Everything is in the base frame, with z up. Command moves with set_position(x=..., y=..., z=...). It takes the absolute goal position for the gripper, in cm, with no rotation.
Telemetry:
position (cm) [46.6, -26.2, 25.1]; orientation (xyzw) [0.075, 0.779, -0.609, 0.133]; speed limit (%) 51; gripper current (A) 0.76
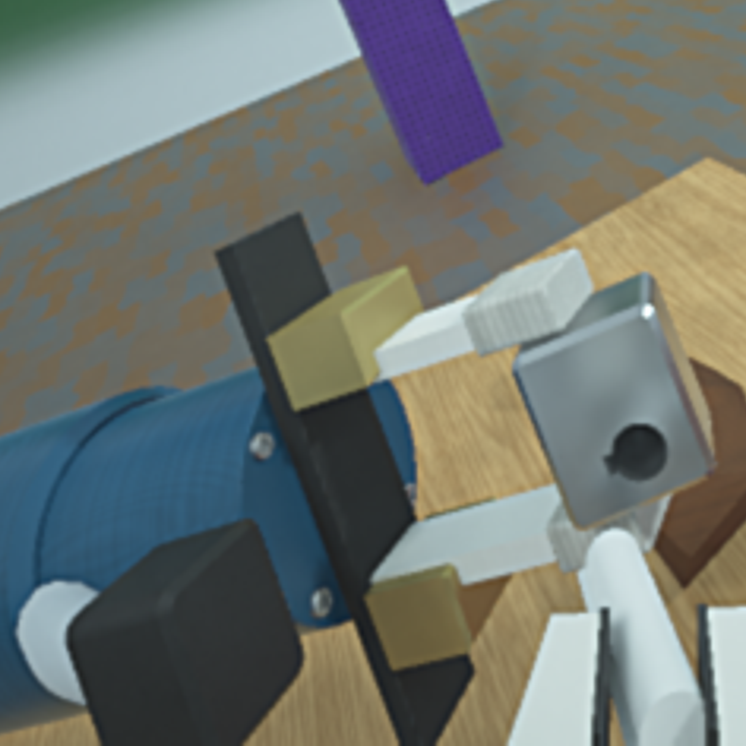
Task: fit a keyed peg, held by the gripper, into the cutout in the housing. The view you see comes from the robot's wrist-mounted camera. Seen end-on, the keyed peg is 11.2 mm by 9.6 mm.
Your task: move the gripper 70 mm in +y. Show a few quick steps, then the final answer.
Now at [46.6, -26.2, 25.1]
Move by [0.0, 7.0, 0.0]
x: 46.6 + 0.0 = 46.6
y: -26.2 + 7.0 = -19.2
z: 25.1 + 0.0 = 25.1
Final answer: set_position(x=46.6, y=-19.2, z=25.1)
